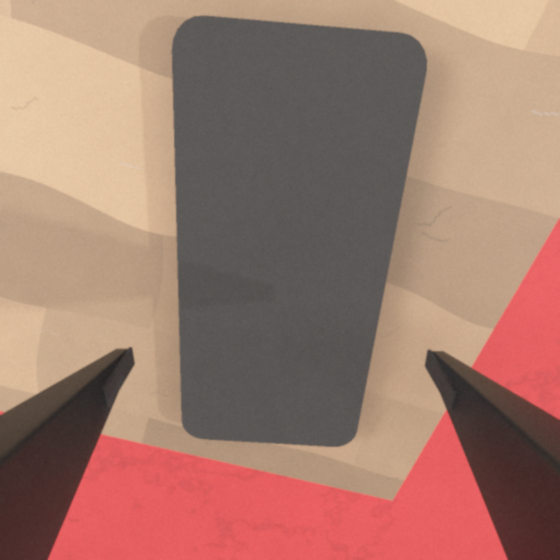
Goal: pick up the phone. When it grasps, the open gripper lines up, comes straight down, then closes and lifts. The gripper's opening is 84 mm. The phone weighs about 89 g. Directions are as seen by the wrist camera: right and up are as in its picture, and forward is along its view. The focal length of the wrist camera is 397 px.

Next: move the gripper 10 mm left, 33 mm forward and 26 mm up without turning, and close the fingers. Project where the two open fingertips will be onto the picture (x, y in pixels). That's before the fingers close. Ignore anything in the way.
(140, 267) and (366, 269)

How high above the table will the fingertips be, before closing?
5 mm

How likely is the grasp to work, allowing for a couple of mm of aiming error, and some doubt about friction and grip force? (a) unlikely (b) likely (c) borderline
a

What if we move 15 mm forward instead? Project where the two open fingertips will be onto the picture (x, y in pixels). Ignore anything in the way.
(151, 346) and (408, 348)

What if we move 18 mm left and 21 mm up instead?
(71, 283) and (362, 285)

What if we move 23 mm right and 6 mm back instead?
(212, 359) and (518, 361)
